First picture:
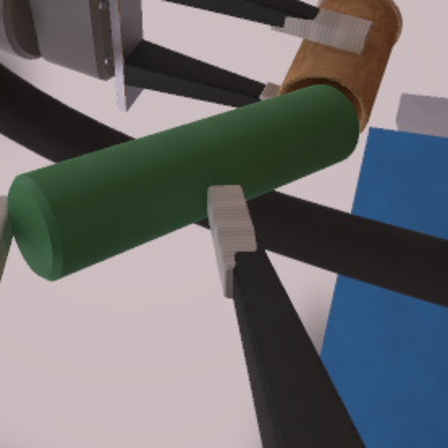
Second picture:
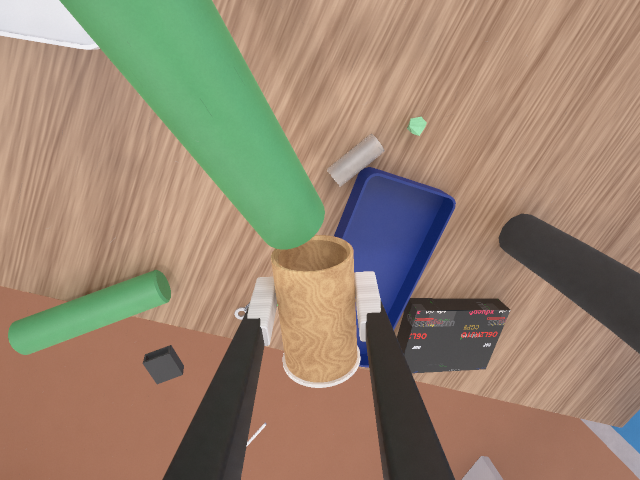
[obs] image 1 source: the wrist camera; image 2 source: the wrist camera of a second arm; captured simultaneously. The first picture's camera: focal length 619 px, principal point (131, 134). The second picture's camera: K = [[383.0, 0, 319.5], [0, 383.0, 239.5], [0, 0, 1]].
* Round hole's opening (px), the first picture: (320, 110)
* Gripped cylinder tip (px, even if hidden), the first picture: (327, 122)
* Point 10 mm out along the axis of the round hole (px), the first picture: (314, 126)
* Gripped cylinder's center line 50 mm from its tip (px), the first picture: (236, 155)
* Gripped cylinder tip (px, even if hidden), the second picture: (293, 222)
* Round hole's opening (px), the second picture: (312, 251)
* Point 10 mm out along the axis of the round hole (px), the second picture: (310, 232)
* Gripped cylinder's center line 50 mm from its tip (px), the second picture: (239, 143)
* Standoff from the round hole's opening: 13 mm
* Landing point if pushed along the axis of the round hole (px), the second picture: (296, 248)
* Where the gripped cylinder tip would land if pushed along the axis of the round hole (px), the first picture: (336, 100)

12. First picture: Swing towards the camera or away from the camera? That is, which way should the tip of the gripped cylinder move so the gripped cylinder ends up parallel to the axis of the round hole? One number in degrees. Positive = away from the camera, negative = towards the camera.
-15

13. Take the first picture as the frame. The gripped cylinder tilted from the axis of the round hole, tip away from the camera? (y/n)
Yes

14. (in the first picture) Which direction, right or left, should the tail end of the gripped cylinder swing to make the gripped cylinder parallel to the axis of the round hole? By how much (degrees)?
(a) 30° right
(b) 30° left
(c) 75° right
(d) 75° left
a

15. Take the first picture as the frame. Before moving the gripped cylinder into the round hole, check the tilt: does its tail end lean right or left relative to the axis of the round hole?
Left

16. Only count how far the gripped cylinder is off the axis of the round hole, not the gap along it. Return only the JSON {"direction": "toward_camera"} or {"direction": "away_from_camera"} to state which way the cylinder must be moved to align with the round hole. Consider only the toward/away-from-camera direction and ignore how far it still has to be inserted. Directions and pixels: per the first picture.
{"direction": "away_from_camera"}

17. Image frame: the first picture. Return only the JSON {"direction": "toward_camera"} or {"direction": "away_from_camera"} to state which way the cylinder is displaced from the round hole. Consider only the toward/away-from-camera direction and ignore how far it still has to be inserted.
{"direction": "toward_camera"}
